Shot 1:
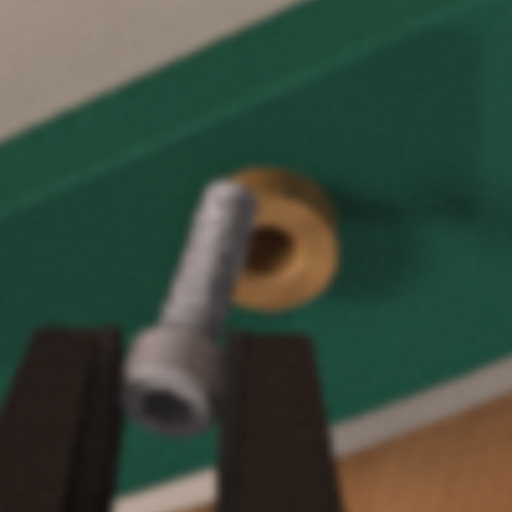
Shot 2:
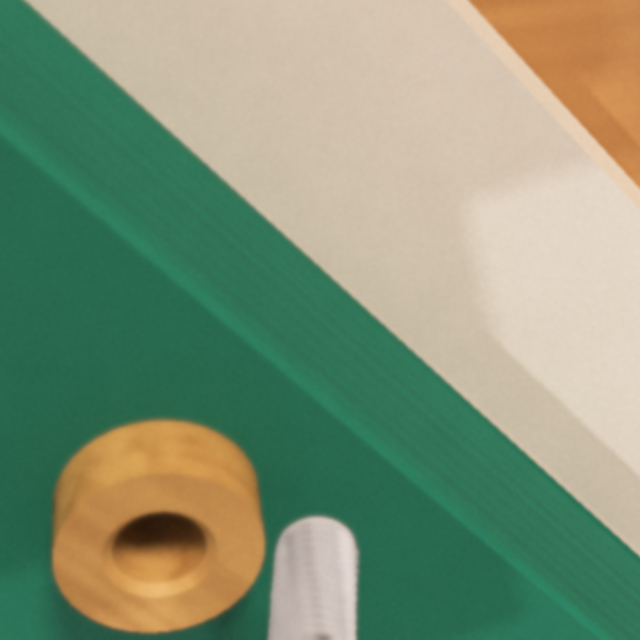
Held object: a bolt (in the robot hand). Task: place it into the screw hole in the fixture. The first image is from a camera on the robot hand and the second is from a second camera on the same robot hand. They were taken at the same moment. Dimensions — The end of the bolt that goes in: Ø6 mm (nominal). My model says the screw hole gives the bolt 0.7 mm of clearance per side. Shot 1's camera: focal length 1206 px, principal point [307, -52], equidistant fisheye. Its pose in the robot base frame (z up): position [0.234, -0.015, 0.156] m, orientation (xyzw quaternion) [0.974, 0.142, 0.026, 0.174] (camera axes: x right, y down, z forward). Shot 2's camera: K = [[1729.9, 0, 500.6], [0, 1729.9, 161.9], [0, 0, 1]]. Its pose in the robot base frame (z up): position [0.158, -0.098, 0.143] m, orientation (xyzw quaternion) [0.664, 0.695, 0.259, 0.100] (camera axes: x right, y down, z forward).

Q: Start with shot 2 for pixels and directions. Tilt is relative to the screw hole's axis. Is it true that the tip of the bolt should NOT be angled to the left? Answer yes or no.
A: no

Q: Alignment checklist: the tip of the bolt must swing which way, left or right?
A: left

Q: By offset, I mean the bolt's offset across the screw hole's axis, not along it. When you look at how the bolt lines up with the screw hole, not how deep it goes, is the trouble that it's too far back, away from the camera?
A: No

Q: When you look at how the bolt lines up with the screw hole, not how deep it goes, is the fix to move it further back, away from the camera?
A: Yes

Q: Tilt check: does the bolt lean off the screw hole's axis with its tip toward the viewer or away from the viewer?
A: Away

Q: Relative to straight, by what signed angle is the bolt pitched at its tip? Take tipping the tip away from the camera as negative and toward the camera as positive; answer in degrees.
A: -7°
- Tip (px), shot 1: [232, 201]
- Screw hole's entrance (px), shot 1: [267, 254]
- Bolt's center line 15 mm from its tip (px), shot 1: [201, 296]
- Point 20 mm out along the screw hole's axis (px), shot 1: [261, 363]
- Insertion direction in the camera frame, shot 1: [0.00, -0.35, 0.94]
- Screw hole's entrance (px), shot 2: [159, 554]
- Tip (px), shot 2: [316, 549]
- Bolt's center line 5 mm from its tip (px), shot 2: [314, 591]
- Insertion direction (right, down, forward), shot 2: [-0.20, -0.49, 0.85]
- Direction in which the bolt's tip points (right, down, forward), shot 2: [-0.06, -0.39, 0.92]
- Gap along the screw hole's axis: 8.0 mm
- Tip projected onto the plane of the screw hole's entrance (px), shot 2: [305, 479]
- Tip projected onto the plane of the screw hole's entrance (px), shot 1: [236, 163]

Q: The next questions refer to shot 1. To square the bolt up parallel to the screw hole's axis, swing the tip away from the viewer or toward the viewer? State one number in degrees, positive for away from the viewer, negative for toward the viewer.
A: +7

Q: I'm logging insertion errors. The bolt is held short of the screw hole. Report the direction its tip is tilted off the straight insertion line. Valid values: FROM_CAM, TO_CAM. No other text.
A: TO_CAM
